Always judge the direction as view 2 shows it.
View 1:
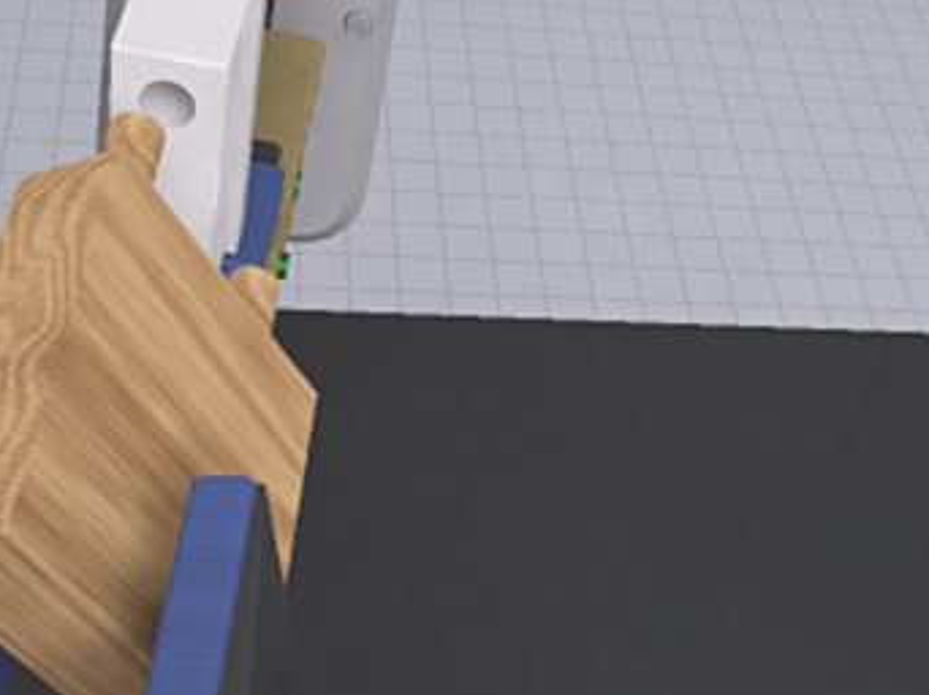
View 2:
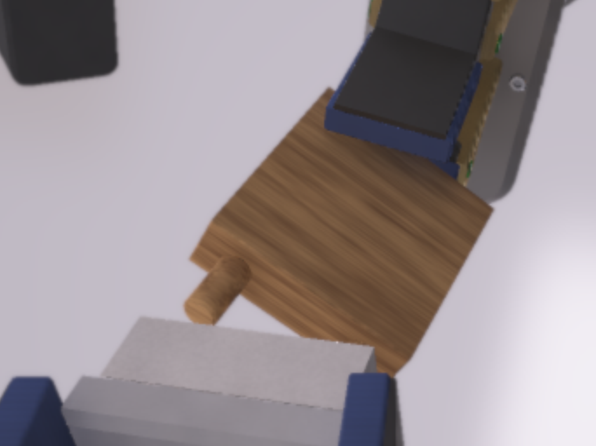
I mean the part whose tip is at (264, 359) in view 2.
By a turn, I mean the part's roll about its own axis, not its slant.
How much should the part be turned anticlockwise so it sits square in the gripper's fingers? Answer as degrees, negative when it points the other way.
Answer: 21.0
